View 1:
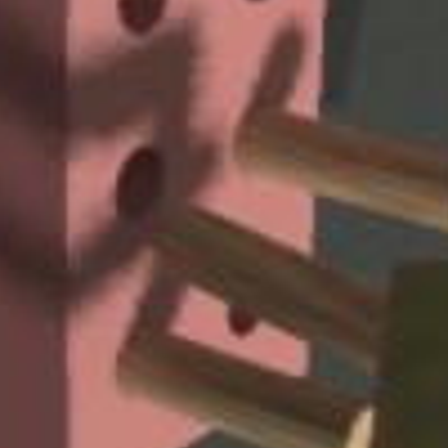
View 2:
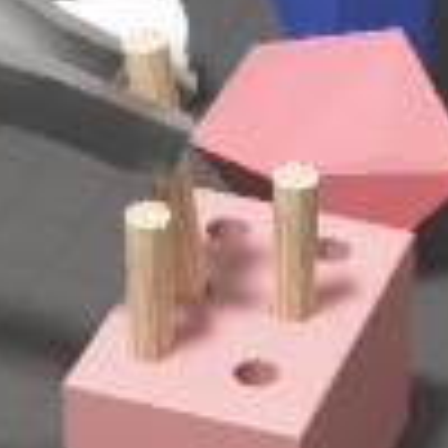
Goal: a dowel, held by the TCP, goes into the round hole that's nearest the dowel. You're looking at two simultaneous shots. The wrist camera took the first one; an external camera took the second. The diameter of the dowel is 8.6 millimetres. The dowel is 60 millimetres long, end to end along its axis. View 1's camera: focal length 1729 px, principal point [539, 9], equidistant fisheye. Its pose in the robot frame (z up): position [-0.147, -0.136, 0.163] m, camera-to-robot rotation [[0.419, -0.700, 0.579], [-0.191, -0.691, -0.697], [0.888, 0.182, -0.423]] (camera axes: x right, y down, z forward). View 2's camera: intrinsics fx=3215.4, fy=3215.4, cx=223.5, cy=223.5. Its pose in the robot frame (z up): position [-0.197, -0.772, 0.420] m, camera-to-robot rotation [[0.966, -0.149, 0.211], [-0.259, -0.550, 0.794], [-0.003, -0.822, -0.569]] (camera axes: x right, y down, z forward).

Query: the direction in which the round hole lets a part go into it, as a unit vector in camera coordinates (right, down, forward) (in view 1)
[-0.89, -0.18, 0.42]
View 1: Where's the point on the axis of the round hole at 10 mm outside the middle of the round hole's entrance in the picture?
[212, 206]
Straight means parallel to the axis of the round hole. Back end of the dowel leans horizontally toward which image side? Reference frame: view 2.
Left
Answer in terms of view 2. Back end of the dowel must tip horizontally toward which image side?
Right
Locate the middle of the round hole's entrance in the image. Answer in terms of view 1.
[141, 184]
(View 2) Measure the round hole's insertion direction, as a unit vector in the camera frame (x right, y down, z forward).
[0.00, 0.82, 0.57]
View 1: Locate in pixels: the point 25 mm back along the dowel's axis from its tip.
[335, 311]
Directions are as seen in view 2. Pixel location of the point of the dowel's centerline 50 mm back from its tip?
[152, 83]
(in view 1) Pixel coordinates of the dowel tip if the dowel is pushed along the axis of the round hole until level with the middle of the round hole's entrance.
[150, 226]
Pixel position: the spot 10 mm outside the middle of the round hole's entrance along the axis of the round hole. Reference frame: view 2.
[190, 245]
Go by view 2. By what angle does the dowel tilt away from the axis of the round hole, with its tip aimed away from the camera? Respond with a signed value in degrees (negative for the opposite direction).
1.3
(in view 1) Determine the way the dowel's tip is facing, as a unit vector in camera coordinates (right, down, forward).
[-0.82, -0.26, 0.50]
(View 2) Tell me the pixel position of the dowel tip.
[189, 294]
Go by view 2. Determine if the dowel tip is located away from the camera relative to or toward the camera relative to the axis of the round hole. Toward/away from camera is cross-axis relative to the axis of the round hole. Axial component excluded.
Toward
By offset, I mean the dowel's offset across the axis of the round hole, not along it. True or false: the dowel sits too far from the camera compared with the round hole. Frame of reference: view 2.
False
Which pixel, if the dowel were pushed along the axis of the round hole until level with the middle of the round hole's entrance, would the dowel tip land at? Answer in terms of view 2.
[189, 304]
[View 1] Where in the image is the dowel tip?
[166, 231]
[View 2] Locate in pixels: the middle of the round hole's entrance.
[190, 287]
